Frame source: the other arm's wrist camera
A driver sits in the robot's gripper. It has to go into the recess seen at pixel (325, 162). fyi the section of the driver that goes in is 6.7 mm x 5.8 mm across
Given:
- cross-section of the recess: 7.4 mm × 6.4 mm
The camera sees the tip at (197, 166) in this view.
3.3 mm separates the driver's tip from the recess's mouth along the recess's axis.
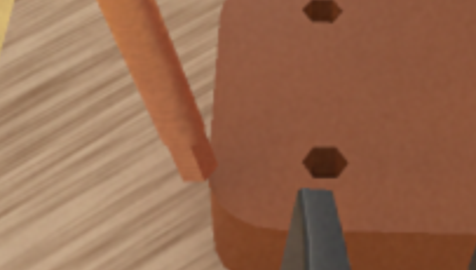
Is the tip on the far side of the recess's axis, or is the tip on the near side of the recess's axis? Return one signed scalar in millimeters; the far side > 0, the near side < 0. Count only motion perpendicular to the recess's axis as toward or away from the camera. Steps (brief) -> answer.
Tip at (197, 166), recess at (325, 162)
Gap along the axis ≈ 3.3 mm
Pushed straight in, it lands at (198, 180)
Its miss has a component of 16.3 px to the near side
Scale that way ≈ 5.03 px/mm
Offset = 16.3 / 5.03 = 3.2 mm
Answer: -3.2
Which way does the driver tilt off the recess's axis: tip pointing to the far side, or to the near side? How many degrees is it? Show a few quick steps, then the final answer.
Tip at (197, 166)
30 mm back along its center line: (145, 43)
If it were straight, that would be at (183, 21)
The difference has a component of 17.9 px to the near side
At about 5.29 px/mm, that's 17.9 / 5.29 = 3.4 mm
Its back end leans asin(3.4 / 30) = 7° that way, so its tip points to the far side
Answer: 7° to the far side
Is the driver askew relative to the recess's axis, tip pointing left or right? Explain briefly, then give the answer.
Tip at (197, 166)
30 mm back along its center line: (145, 43)
If it were straight, that would be at (183, 21)
The difference has a component of 37.9 px left
At about 7.7 px/mm, that's 37.9 / 7.7 = 4.9 mm
Its back end leans asin(4.9 / 30) = 9° that way, so its tip points right
Answer: Right
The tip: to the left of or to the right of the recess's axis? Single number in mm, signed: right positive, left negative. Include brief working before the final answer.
Tip at (197, 166), recess at (325, 162)
Gap along the axis ≈ 3.3 mm
Pushed straight in, it lands at (198, 180)
Its miss has a component of 126.6 px left
Scale that way ≈ 6.46 px/mm
Offset = 126.6 / 6.46 = 19.6 mm
Answer: -19.6
